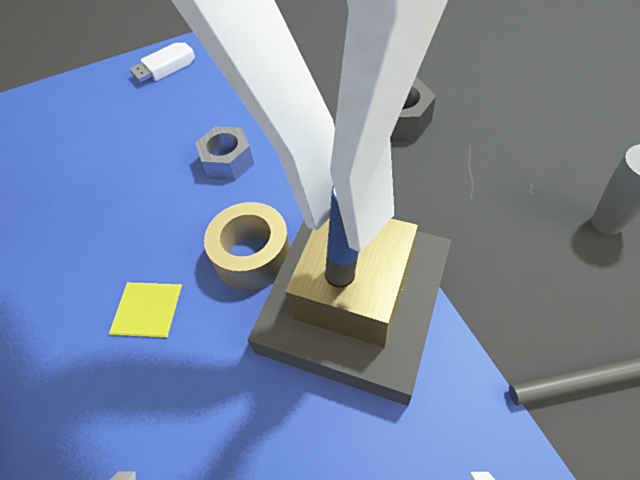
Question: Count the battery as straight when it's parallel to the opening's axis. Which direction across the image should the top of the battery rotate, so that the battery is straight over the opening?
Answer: Left

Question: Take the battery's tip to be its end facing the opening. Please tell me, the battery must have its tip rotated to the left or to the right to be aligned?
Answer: To the right.
